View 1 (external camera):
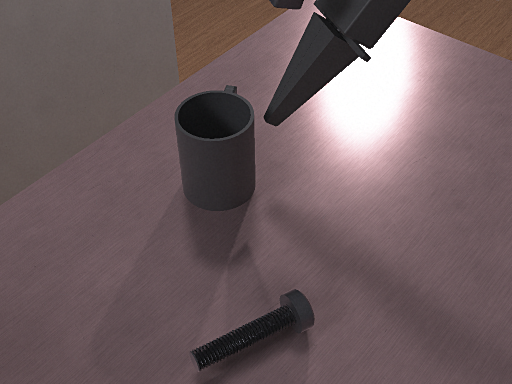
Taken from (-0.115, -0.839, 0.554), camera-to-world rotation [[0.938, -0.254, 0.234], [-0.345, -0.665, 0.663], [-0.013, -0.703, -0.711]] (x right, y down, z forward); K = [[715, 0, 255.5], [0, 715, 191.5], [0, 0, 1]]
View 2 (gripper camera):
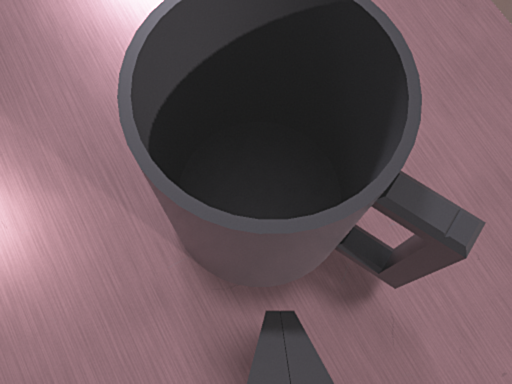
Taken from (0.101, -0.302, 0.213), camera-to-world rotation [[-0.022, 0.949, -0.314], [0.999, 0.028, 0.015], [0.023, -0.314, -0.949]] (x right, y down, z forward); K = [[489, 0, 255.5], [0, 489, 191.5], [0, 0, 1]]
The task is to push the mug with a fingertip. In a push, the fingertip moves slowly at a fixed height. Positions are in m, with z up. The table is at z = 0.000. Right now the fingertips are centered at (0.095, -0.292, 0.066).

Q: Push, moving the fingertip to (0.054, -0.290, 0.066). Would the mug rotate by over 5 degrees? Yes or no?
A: No
